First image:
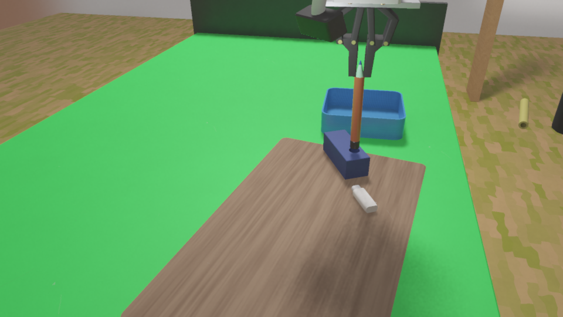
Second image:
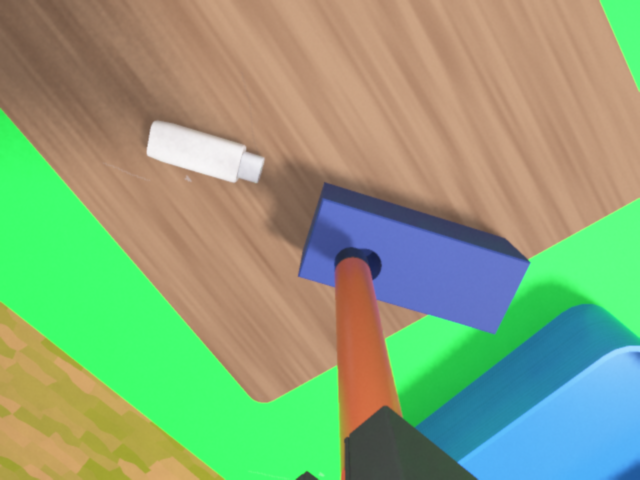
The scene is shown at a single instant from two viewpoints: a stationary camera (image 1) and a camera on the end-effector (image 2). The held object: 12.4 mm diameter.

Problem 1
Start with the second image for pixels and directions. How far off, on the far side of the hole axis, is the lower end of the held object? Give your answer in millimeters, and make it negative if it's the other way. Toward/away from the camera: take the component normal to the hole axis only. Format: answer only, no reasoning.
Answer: -5
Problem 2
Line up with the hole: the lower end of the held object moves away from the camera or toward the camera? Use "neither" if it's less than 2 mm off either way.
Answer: Away
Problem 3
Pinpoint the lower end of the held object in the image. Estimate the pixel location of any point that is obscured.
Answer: (350, 261)
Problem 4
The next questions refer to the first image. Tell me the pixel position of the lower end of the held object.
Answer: (354, 147)
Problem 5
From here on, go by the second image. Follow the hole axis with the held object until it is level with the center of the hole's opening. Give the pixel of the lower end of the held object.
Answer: (350, 254)
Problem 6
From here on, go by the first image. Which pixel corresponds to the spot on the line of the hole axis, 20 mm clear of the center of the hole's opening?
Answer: (355, 137)
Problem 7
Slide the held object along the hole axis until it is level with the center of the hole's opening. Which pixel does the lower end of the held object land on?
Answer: (354, 152)
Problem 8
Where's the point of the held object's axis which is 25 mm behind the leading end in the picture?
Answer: (355, 130)
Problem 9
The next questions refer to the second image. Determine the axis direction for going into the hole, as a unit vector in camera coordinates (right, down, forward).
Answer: [0.03, -0.33, 0.94]
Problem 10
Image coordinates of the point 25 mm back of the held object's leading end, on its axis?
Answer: (354, 290)
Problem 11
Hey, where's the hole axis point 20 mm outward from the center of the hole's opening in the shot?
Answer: (366, 288)
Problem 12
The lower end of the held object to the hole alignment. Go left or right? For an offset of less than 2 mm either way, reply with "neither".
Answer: Right
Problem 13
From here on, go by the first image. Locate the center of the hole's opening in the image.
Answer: (354, 150)
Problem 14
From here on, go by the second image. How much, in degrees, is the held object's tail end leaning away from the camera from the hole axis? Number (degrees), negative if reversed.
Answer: -0.6
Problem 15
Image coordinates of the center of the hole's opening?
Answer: (362, 265)
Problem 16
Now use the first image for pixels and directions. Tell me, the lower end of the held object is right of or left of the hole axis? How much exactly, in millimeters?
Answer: 0 mm
